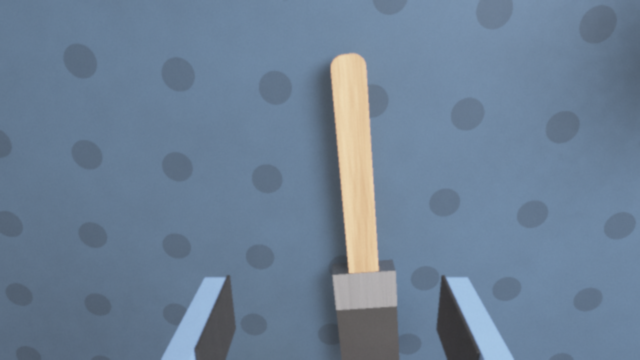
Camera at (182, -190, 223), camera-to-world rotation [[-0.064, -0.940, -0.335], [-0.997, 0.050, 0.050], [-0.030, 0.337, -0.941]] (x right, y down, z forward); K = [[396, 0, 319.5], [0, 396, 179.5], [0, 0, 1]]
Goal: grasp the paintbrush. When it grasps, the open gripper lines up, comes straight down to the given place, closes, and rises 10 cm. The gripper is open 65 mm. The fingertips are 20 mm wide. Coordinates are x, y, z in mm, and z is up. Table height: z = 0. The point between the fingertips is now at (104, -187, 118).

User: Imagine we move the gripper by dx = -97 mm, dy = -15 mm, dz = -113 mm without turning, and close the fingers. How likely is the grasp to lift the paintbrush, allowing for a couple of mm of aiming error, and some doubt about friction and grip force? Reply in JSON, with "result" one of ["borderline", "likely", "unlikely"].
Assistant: {"result": "likely"}
